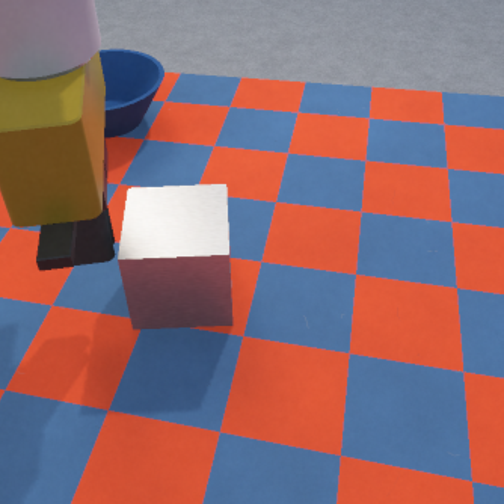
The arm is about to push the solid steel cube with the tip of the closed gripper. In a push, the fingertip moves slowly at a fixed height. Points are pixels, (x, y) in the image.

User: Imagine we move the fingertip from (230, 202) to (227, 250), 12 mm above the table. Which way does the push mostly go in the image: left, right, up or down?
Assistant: down

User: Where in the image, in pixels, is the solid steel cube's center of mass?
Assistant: (180, 256)

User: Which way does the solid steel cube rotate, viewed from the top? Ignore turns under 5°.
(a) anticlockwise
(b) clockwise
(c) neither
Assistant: b
